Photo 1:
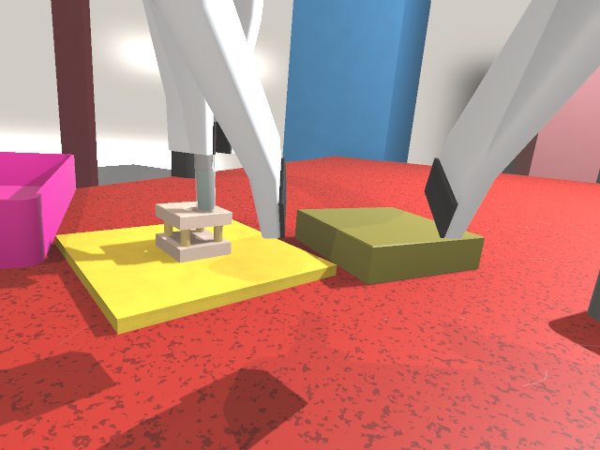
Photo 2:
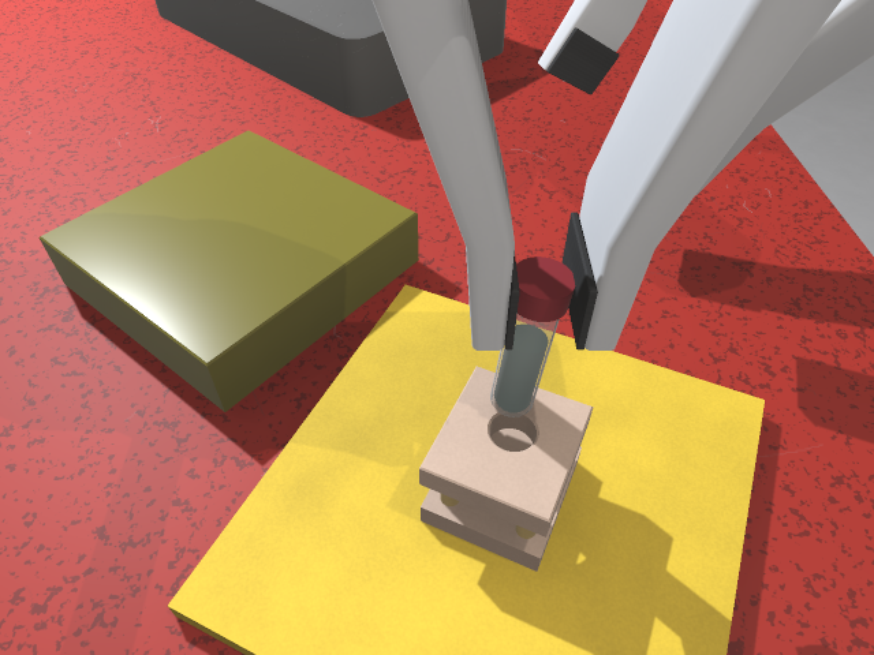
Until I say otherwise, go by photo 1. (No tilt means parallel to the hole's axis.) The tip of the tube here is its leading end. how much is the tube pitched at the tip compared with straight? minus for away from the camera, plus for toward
-3°
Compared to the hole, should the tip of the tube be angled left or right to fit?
Left.
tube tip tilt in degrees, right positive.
3
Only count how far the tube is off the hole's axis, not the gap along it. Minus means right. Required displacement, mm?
6 mm
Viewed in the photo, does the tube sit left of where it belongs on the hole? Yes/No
No
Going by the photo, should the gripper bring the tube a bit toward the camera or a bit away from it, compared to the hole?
A bit away from the camera, 5 mm.
